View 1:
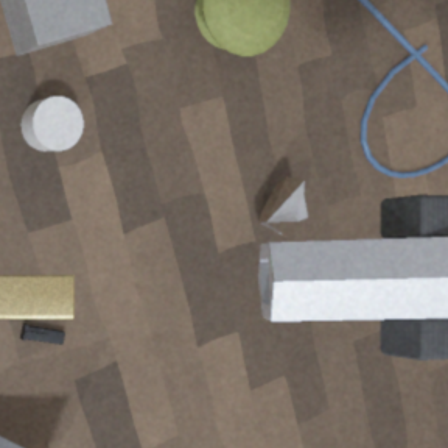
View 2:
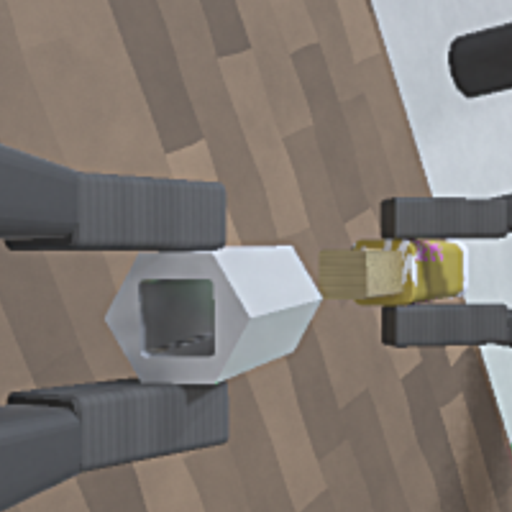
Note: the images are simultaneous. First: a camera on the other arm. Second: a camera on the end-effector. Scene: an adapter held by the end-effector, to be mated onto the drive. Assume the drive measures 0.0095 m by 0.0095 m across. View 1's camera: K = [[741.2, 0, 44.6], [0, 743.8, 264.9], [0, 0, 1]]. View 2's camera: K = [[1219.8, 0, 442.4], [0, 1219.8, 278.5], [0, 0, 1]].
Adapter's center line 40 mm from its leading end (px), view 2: (176,318)
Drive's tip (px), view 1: (74,296)
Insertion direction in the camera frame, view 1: [-1.00, 0.00, 0.07]
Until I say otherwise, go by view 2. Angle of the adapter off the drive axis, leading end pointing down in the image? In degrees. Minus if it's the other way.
-2
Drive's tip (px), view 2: (342,274)
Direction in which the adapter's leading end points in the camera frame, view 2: [0.13, -0.04, 0.99]
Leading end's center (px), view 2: (263,298)
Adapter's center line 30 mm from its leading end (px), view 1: (408,277)
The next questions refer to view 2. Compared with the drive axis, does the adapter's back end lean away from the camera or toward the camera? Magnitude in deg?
Toward, 3°
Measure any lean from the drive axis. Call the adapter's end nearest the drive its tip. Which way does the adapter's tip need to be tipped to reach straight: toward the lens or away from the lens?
Toward the lens, by 3°.
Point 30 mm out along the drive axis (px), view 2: (296,277)
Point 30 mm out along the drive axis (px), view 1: (211,296)
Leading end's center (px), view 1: (265,281)
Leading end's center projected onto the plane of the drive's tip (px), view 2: (334,291)
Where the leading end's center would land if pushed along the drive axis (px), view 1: (74,281)
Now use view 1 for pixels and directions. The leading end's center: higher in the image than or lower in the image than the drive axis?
Higher
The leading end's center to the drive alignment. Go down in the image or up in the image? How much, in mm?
Down, 3 mm
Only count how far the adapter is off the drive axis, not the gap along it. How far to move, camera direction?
2 mm toward the camera.
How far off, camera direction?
2 mm too far from the camera.
